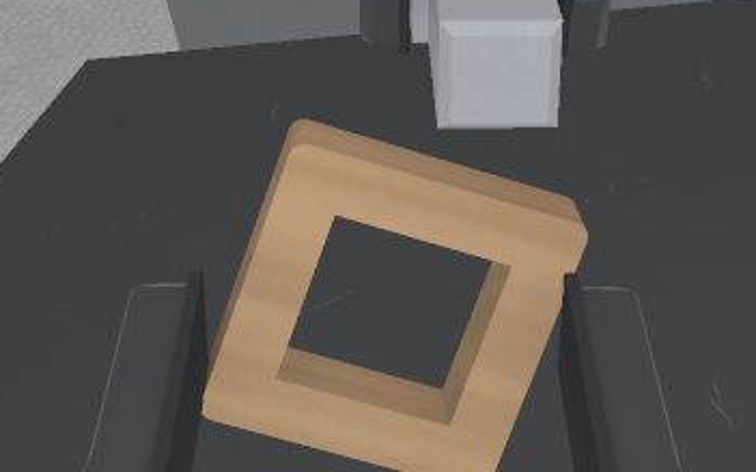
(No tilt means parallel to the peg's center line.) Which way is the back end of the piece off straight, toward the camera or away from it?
Toward the camera, by 8°.

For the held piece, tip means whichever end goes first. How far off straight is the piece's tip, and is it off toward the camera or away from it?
8°, away from the camera

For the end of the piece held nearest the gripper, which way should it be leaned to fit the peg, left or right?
left

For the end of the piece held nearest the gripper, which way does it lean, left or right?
right

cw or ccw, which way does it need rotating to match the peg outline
ccw

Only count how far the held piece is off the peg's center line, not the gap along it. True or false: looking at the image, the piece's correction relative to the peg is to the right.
True

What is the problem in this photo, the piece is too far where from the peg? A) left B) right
A

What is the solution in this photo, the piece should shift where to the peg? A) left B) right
B

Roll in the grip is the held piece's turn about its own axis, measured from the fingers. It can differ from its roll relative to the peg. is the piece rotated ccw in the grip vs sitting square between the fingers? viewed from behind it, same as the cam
no

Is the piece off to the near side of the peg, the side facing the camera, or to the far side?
far

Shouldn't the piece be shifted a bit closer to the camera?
Yes
